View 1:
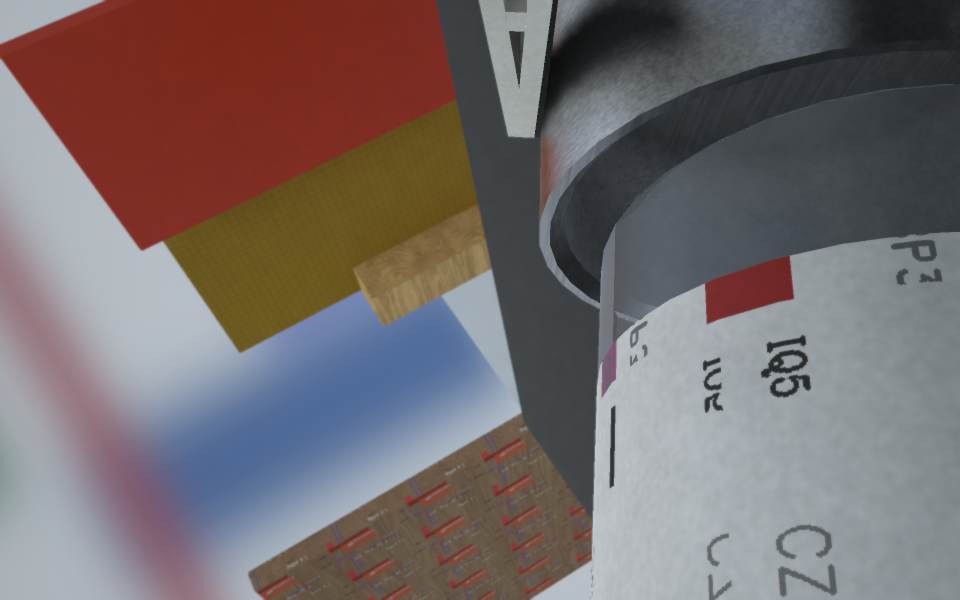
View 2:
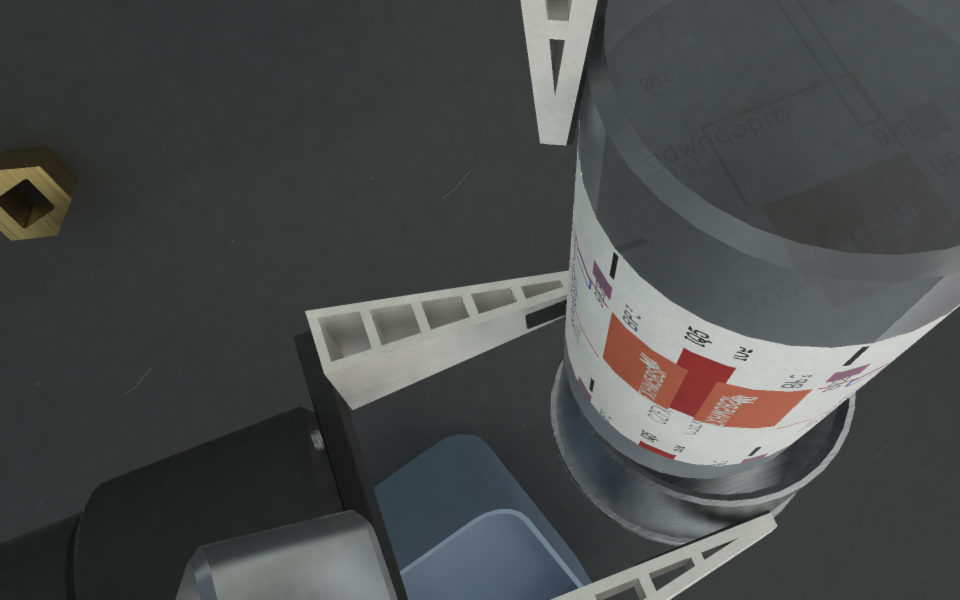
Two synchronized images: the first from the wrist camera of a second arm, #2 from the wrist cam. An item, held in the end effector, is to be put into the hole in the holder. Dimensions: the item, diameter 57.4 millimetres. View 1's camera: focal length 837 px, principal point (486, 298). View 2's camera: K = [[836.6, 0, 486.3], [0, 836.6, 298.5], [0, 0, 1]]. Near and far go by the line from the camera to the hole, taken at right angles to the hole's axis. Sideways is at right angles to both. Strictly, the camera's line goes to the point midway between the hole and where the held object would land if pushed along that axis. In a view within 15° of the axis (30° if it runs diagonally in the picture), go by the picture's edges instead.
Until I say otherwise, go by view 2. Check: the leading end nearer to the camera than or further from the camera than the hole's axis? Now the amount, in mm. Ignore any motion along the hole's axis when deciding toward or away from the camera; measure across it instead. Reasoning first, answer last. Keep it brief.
View 2: leading end at (690, 353), hole at (710, 363)
View 1: leading end at (865, 259), hole at (821, 235)
Let g be the gap along the axis, d the offset away from view 2's camera, and s the offset to the right in view 2
s ≈ -4.9 mm
In view 2 it looks -0.3 mm out along the axis: 0.46 g + 0.89 d + 0.02 s = -0.3
In view 1 it looks 3.3 mm out along the axis: 0.89 g + 0.45 d + 0.09 s = 3.3
Solving: g = 5.8 mm, d = -3.2 mm
Answer: 3.2 mm nearer
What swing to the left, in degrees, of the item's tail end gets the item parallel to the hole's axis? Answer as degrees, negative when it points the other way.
0
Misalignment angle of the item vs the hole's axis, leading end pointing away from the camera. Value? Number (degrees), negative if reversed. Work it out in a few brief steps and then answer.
Leading end at (690, 353)
50 mm back along its center line: (737, 258)
If it were straight, that would be at (753, 236)
The difference has a component of 25.7 px nearer to the camera
At about 4.81 px/mm, that's 25.7 / 4.81 = 5.3 mm
Its tail end leans asin(5.3 / 50) = 6° that way, so its leading end points further from the camera
Answer: 6
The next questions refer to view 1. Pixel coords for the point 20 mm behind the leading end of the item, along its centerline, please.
(892, 431)
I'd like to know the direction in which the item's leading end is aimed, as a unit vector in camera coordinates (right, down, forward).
[0.09, -0.87, 0.49]
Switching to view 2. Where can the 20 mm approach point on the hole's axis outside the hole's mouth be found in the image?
(732, 326)
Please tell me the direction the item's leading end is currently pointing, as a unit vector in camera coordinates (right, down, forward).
[0.06, 0.39, 0.92]
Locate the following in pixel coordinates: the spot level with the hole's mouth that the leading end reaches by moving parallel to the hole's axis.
(684, 363)
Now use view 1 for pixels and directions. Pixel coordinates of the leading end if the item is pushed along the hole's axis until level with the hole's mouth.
(857, 212)
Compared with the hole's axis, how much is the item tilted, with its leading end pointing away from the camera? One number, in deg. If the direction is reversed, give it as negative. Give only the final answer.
6
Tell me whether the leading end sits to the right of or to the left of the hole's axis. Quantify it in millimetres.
4.2 mm right
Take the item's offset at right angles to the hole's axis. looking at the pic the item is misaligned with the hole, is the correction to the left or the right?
to the left
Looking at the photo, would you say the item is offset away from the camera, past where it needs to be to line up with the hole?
No
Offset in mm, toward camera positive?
4.1 mm
